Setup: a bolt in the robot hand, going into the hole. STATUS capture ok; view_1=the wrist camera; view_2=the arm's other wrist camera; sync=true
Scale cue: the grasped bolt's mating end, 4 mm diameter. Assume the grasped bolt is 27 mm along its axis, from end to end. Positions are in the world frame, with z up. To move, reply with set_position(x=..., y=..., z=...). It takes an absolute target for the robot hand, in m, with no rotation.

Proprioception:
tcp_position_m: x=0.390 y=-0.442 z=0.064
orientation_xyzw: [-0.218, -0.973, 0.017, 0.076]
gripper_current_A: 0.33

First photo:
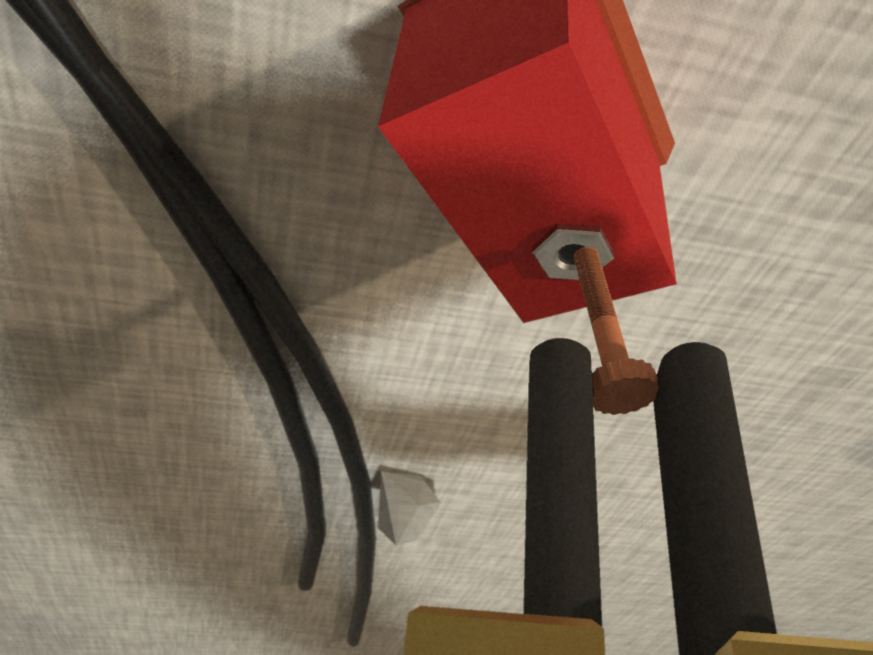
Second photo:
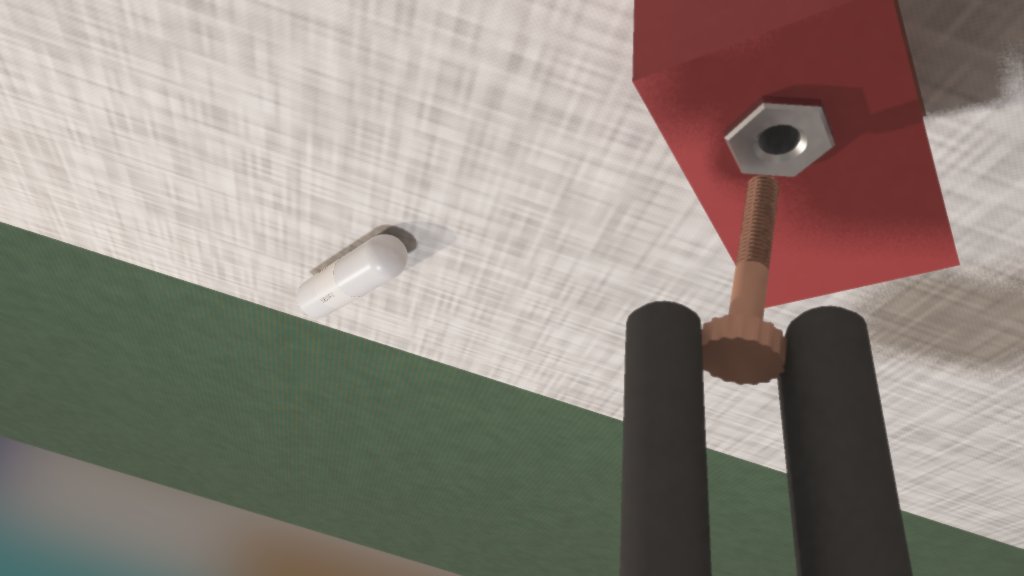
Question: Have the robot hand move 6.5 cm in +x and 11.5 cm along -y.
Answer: set_position(x=0.455, y=-0.557, z=0.064)
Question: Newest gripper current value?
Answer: 0.33 A
